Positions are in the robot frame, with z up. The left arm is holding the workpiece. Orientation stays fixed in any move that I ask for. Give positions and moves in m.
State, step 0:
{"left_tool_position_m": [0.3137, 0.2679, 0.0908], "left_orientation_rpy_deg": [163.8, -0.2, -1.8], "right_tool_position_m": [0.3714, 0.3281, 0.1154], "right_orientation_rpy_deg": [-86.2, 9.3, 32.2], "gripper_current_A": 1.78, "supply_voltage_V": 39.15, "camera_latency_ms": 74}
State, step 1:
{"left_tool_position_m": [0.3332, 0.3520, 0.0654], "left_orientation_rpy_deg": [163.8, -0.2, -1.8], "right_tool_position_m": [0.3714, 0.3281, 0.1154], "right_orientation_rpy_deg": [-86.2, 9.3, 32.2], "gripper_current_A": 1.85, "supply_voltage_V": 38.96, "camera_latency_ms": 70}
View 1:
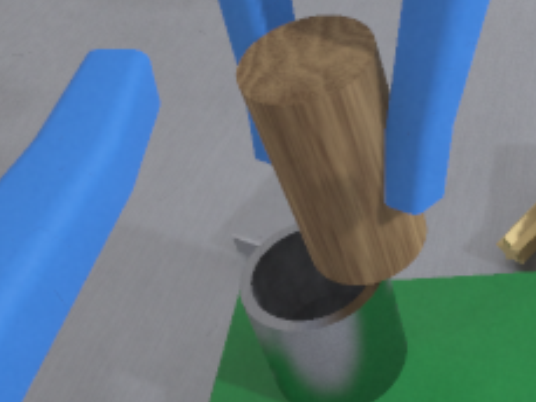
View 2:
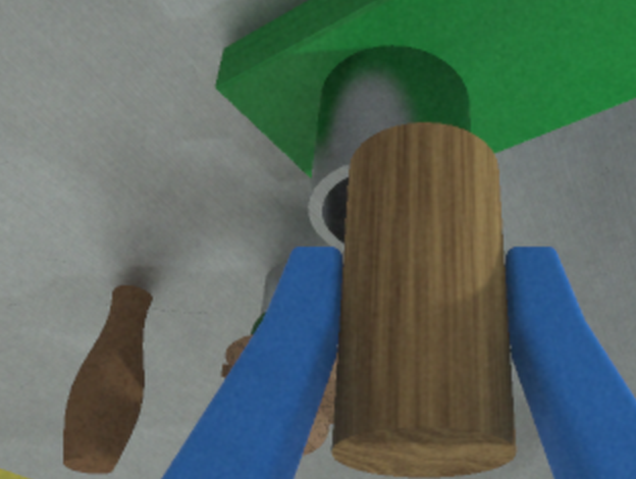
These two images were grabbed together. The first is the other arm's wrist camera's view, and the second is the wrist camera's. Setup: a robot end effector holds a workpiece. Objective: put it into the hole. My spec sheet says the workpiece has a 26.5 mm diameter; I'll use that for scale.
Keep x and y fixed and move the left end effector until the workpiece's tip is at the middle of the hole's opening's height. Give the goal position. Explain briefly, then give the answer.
Now at [0.3332, 0.3520, 0.0654]
Move by [0.0000, 0.0000, -0.0011]
x: 0.3332 + 0.0000 = 0.3332
y: 0.3520 + 0.0000 = 0.3520
z: 0.0654 - 0.0011 = 0.0643
=> [0.3332, 0.3520, 0.0643]
